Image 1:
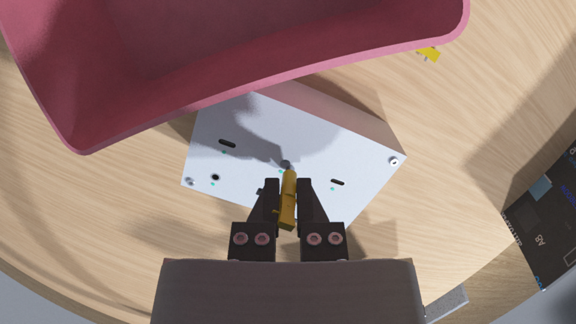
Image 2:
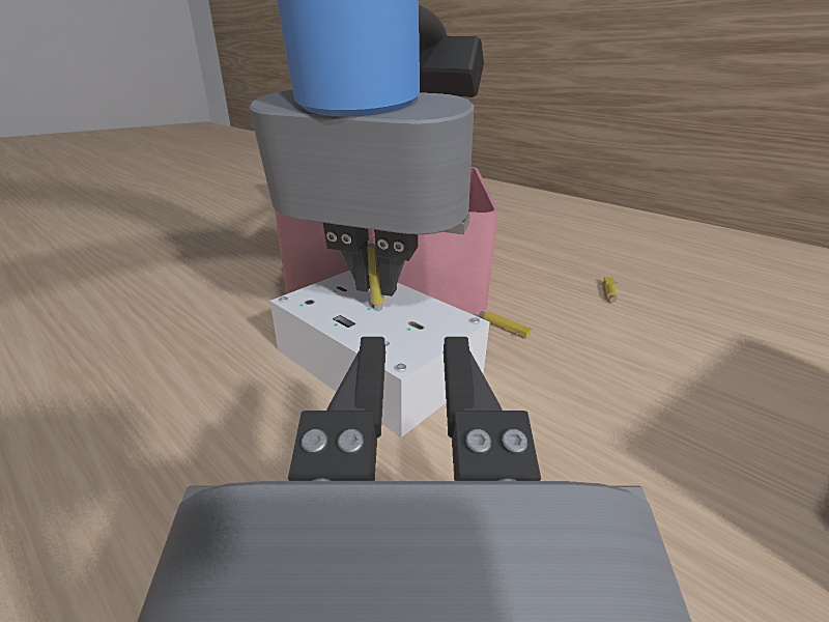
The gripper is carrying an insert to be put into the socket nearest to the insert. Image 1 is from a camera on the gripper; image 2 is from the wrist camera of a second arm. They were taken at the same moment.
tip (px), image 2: (378, 308)
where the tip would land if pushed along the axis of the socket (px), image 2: (378, 309)
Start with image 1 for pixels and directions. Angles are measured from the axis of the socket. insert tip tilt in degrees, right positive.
3
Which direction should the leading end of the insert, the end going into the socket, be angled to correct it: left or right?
left
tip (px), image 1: (290, 168)
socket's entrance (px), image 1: (285, 163)
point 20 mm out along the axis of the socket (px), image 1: (284, 191)
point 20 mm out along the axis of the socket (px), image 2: (375, 273)
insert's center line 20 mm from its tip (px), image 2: (375, 275)
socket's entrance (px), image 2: (376, 306)
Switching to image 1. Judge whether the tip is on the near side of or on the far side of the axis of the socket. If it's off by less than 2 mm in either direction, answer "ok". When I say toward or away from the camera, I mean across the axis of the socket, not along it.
far side
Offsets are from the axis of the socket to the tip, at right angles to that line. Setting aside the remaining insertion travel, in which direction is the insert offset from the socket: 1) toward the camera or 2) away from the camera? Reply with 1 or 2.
2
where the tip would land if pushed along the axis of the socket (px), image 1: (290, 168)
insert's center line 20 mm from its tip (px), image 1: (287, 197)
